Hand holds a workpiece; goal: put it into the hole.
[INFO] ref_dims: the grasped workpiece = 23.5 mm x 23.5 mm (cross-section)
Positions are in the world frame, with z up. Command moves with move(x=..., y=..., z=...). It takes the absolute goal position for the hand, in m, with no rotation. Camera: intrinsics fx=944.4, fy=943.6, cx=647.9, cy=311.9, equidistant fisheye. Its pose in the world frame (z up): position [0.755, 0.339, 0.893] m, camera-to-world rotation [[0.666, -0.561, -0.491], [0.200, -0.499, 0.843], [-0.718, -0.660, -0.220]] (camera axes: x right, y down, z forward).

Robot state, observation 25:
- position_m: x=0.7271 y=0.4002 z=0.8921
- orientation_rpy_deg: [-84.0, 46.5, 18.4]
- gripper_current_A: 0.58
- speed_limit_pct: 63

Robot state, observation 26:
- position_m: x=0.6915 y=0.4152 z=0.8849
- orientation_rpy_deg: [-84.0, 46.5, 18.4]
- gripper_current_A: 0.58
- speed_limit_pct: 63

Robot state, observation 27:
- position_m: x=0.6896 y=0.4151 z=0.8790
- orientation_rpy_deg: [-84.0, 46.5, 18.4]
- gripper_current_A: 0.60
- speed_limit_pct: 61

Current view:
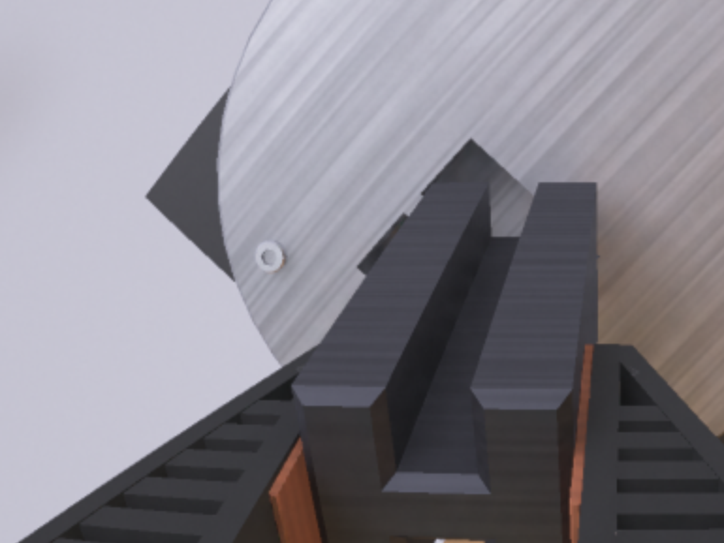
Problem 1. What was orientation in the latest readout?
[-84.0, 46.5, 18.4]
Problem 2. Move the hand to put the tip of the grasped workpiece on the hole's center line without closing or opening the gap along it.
move(x=0.6845, y=0.4128, z=0.8828)
